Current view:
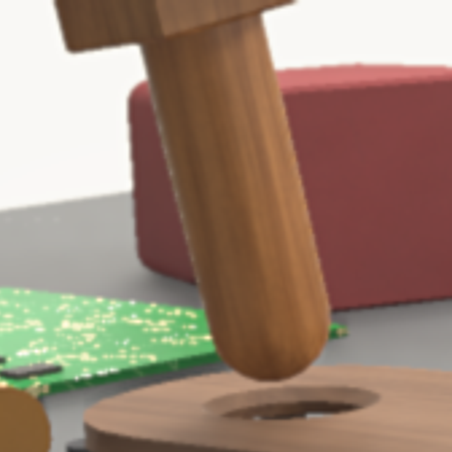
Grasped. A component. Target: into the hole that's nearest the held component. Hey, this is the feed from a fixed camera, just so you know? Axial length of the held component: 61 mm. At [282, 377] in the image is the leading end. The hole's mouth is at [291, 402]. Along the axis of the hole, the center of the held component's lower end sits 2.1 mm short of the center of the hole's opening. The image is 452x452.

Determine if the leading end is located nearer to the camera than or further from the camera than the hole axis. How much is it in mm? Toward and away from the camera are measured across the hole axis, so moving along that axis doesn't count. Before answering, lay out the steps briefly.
Leading end at [282, 377], hole at [291, 402]
Gap along the axis ≈ 2.1 mm
Pushed straight in, it lands at [284, 399]
Its miss has a component of 2.9 px further from the camera
Scale that way ≈ 1.9 px/mm
Offset = 2.9 / 1.9 = 1.5 mm
Answer: 1.5 mm further
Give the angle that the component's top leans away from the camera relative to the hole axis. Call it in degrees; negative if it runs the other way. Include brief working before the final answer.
If it were straight, the component would be seen about 80° from end-on
It's seen about 76° from end-on
Its top leans 80 - 76 = 4° nearer to the camera, so its leading end points further from the camera
Answer: -4
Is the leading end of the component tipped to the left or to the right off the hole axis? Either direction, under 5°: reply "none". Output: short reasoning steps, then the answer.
Leading end at [282, 377]
30 mm back along its center line: [208, 62]
If it were straight, that would be at [265, 51]
The difference has a component of 57.7 px to the left
At about 11.0 px/mm, that's 57.7 / 11.0 = 5.2 mm
Its top leans asin(5.2 / 30) = 10° that way, so its leading end points to the right
Answer: right
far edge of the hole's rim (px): [290, 388]
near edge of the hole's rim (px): [292, 416]
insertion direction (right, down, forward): [0.06, 0.95, 0.30]
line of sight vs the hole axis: 80°
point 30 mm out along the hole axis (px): [274, 75]
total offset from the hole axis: 1.7 mm
